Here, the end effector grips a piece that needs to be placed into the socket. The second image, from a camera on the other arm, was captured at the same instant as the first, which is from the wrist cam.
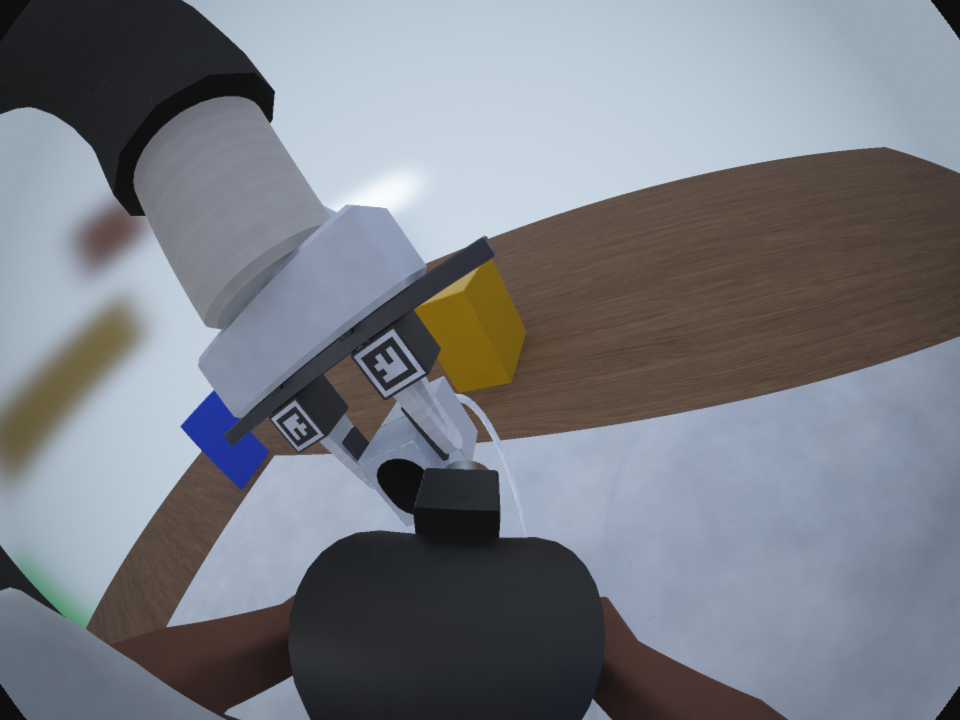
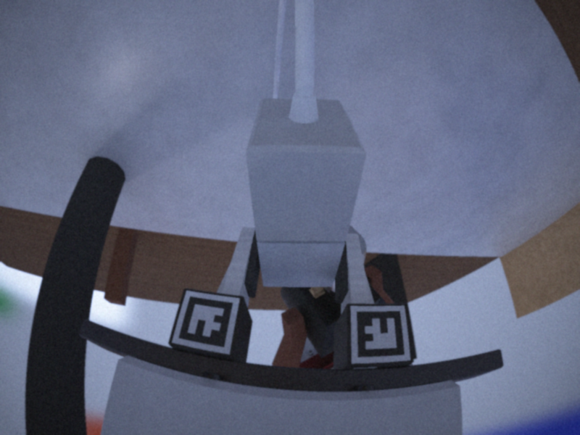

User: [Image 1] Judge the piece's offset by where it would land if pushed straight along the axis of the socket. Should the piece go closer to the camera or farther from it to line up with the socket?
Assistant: Farther
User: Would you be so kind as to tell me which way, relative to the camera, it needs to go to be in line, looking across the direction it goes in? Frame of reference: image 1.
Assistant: Away from the camera
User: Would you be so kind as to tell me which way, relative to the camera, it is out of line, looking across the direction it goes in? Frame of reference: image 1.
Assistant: Toward the camera
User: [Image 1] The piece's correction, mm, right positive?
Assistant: -18.2 mm
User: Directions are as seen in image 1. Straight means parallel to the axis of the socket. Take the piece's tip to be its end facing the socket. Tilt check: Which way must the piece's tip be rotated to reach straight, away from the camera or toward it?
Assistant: The tip must be rotated 5.0° toward the camera.
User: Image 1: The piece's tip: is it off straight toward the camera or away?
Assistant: Away, by 5.0°.
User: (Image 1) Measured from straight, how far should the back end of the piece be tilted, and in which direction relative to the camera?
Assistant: 5.0°, away from the camera
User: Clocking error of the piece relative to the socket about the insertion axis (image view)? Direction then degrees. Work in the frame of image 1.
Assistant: CW 29.5 deg
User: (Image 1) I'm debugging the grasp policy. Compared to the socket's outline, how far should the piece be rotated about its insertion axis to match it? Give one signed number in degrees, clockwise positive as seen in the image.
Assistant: -29.5°
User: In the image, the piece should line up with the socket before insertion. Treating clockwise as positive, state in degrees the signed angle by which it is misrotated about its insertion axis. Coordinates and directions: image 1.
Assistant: +29.5°
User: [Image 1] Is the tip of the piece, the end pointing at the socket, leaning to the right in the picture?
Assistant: No
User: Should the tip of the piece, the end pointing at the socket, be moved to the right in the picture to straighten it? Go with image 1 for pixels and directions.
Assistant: Yes
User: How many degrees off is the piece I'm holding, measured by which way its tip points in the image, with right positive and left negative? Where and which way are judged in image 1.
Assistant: -2.4°
